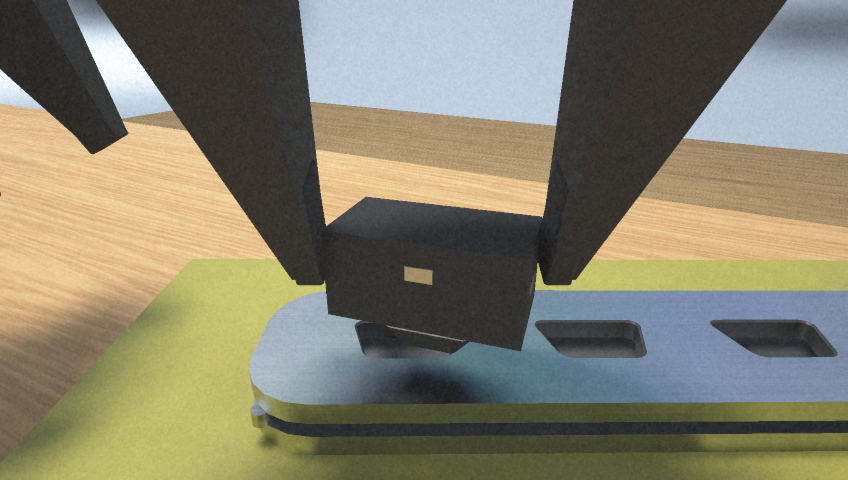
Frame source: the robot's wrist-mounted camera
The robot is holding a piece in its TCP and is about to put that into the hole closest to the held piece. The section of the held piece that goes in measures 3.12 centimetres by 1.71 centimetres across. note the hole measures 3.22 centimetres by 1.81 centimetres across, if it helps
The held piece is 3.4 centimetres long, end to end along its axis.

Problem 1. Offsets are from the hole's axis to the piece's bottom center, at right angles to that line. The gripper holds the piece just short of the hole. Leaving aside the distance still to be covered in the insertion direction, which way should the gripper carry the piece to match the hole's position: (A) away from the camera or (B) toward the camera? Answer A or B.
A
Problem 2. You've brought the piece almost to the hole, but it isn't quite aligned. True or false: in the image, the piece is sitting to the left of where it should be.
False
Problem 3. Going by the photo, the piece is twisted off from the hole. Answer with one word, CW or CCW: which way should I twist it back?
CCW
